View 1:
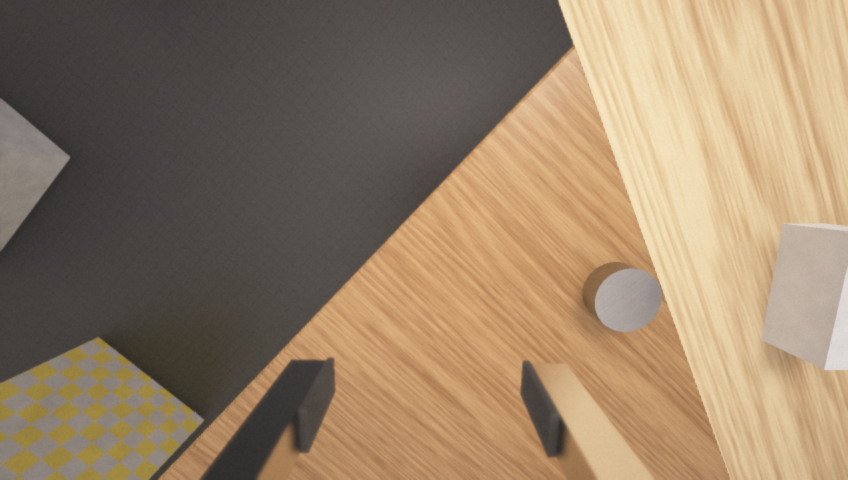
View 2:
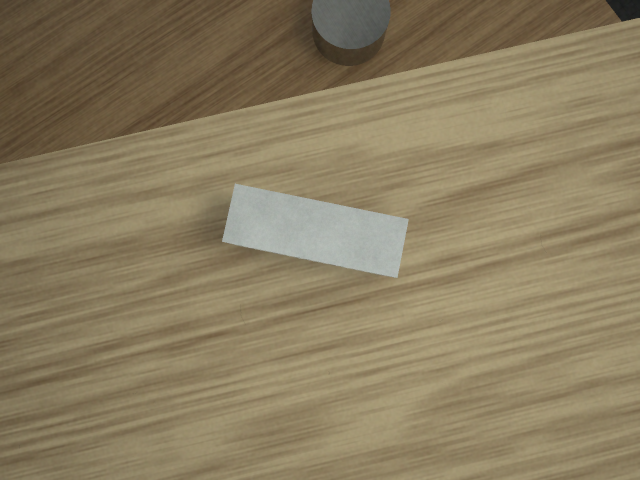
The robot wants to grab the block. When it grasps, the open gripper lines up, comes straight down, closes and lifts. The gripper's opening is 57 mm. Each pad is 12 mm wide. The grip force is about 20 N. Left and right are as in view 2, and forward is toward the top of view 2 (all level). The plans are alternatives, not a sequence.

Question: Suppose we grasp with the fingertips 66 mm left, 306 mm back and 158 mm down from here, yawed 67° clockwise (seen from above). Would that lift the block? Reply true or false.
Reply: false

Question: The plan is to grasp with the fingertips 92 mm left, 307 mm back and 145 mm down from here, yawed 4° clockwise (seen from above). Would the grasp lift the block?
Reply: Yes

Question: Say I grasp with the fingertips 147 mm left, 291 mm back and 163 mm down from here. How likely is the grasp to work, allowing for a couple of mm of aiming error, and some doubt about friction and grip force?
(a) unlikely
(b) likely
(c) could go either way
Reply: c
